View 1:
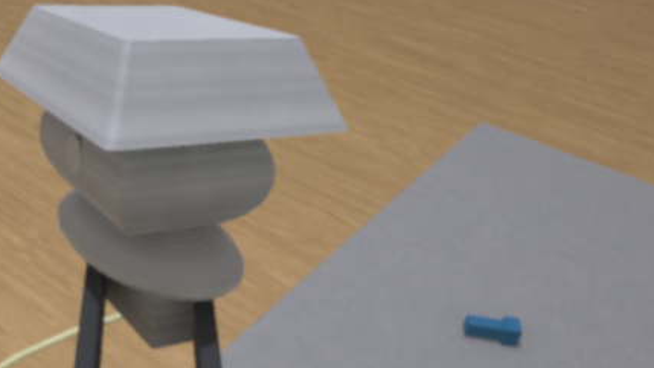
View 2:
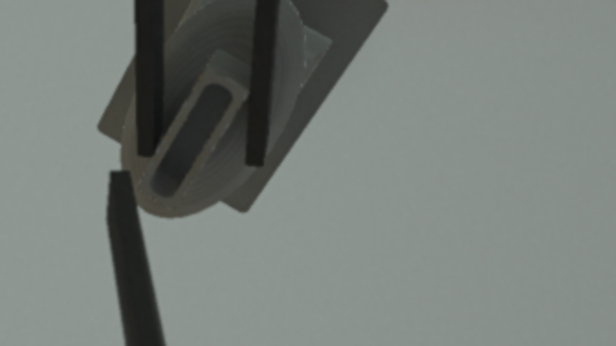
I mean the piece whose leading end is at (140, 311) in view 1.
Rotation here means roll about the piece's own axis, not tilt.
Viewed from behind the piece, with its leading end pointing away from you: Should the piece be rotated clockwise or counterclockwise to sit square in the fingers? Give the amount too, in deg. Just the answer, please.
25.9° clockwise
